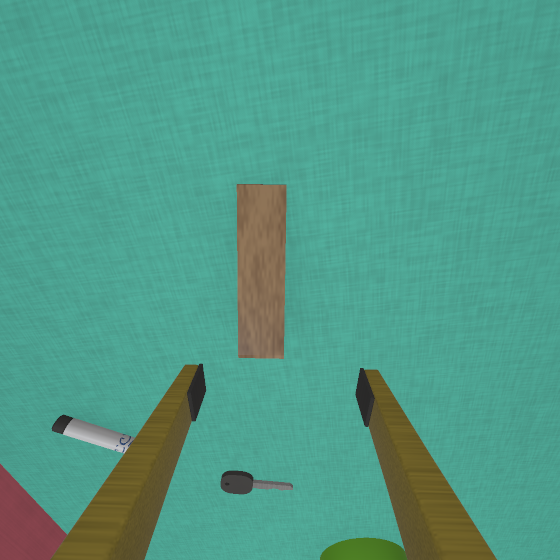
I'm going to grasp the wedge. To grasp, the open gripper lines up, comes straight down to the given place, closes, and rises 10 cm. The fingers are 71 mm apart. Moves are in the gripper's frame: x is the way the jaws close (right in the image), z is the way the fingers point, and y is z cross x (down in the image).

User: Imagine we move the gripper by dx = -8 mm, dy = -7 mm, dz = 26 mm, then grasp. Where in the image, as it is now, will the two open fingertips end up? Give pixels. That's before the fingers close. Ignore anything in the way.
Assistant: [201, 331] and [331, 335]

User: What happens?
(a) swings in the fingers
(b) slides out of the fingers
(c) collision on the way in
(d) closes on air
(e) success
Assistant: e

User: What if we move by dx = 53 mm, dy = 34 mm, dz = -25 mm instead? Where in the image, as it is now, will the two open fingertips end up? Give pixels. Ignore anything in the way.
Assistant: [319, 484] and [486, 489]

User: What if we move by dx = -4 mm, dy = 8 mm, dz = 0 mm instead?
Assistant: [198, 389] and [347, 393]
